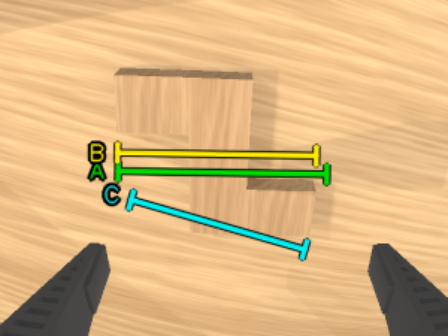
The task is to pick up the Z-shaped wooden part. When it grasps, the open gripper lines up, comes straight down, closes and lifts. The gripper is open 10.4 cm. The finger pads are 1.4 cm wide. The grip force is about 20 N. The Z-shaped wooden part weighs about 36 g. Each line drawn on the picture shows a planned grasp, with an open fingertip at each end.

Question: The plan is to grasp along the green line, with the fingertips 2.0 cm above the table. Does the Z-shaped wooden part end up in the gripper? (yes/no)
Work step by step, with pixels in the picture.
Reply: Open fingertips: (118, 171) and (326, 174)
Way in: clear.
Between the pads: nothing. They close 0.8 cm short of it.
Answer: no
